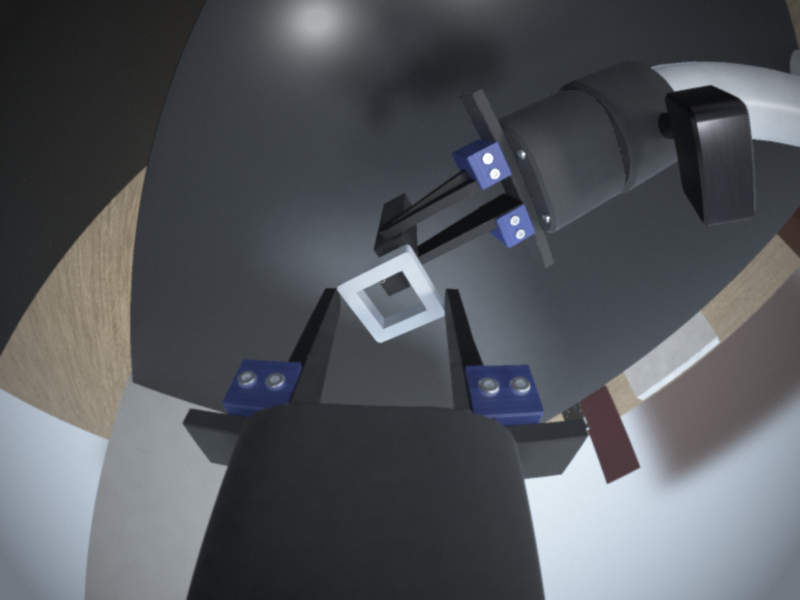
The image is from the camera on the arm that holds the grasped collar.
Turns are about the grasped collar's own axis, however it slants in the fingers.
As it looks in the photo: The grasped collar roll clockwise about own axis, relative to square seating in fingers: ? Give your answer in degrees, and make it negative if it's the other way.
-29
